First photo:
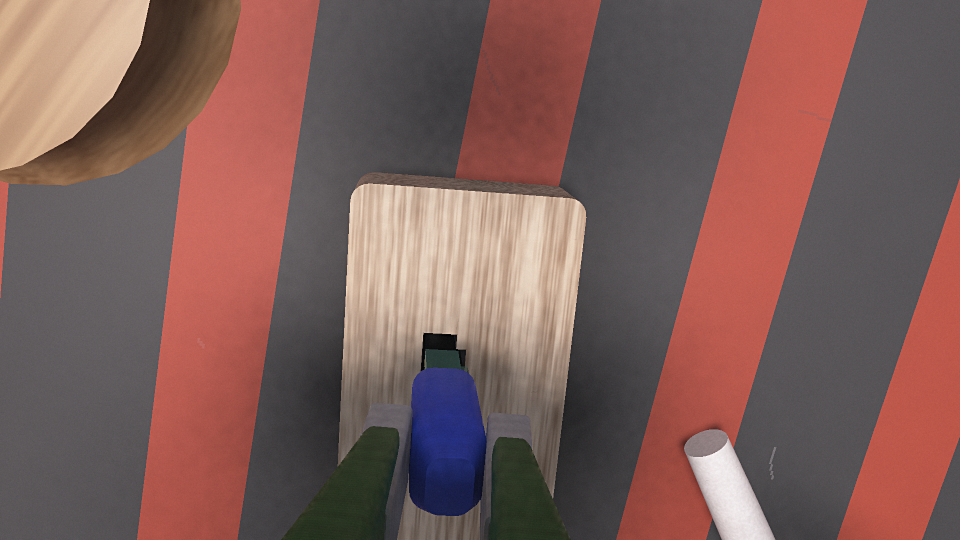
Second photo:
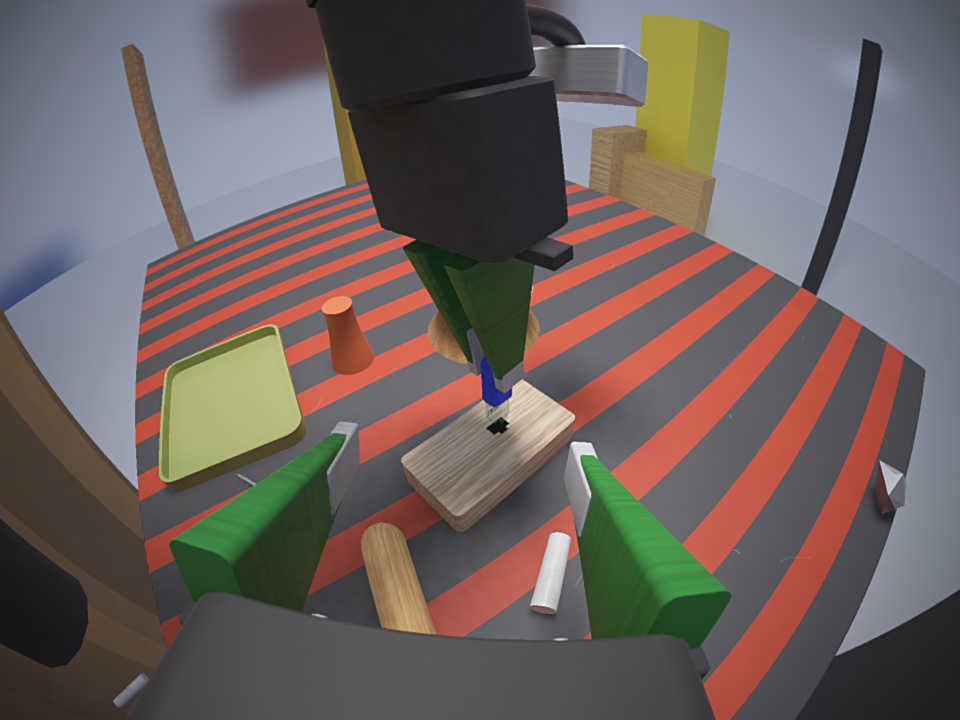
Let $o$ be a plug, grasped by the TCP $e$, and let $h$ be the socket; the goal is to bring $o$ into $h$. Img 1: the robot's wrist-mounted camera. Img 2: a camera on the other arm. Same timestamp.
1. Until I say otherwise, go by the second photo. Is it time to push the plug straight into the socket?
Yes. It's lined up and straight, so push it straight in.
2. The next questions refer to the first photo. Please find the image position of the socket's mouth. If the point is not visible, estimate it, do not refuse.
[438, 360]
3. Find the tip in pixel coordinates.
[439, 376]
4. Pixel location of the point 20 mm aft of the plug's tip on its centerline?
[443, 416]
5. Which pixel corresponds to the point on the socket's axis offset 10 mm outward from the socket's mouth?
[439, 377]
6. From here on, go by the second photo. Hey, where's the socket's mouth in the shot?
[497, 425]
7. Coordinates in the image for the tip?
[497, 415]
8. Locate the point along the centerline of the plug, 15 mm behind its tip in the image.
[497, 396]
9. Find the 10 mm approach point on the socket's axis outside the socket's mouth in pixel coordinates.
[497, 414]
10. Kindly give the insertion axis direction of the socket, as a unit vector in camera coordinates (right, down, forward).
[0.04, 0.75, 0.66]
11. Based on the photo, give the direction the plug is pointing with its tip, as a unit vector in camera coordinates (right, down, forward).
[0.04, 0.75, 0.66]
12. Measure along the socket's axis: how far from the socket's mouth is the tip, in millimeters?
9 mm
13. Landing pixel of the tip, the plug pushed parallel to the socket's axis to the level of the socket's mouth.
[497, 425]
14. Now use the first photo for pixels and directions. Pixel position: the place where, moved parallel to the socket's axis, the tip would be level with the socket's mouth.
[438, 360]
